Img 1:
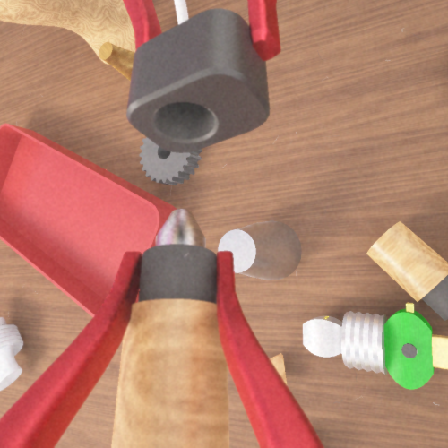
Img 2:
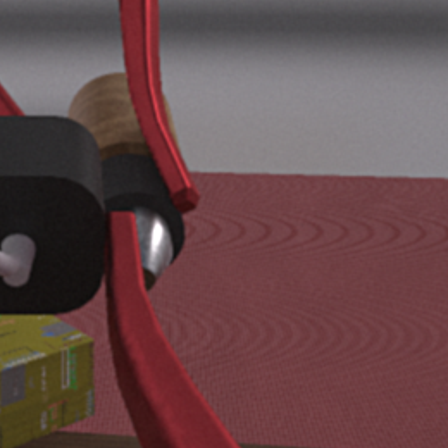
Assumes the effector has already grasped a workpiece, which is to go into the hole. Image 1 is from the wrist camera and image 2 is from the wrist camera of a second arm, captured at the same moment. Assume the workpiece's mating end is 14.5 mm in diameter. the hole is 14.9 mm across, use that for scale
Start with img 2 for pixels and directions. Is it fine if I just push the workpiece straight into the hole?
No. Move the workpiece 0.019 m left and 0.028 m toward the camera. Then slide it straight in.
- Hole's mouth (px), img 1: (184, 124)
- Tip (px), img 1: (181, 213)
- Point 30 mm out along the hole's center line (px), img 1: (179, 241)
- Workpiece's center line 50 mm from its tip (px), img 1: (173, 401)
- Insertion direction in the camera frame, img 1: [0.00, -0.87, 0.49]
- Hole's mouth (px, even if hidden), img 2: (24, 178)
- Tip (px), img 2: (138, 280)
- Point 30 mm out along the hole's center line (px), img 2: (32, 98)
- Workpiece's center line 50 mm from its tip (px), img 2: (122, 147)
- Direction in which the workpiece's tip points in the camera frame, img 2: [0.00, 0.43, -0.90]
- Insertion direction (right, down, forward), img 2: [0.00, 0.42, -0.91]
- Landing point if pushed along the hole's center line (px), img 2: (142, 309)
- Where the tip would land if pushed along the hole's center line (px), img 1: (182, 189)

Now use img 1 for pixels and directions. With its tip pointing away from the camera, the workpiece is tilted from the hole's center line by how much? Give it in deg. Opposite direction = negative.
0
